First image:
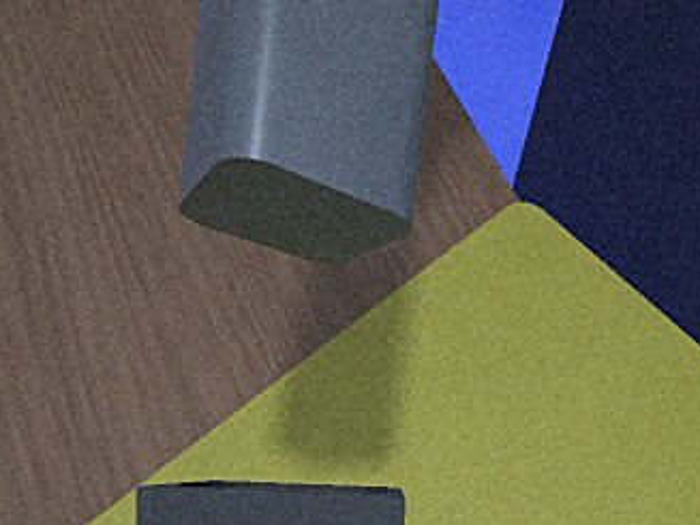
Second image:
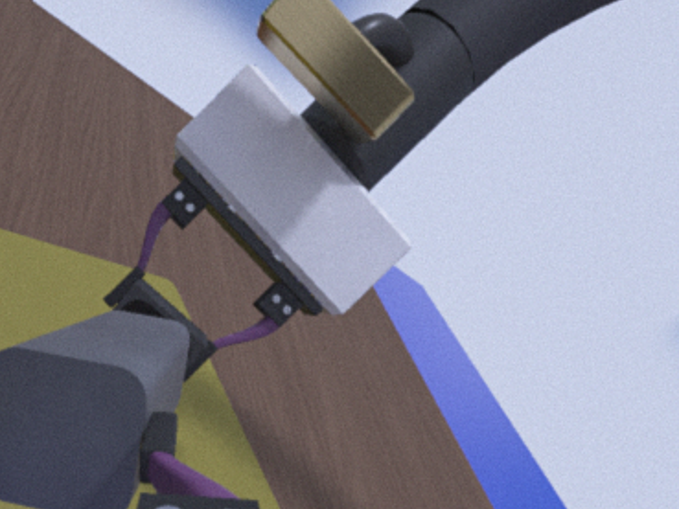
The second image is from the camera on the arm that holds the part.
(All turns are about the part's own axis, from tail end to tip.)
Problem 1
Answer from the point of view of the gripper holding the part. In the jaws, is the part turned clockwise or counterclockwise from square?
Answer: clockwise
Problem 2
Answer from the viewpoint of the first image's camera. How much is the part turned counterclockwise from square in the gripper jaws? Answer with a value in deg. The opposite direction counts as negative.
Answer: 7
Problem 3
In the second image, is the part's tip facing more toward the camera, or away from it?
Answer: away
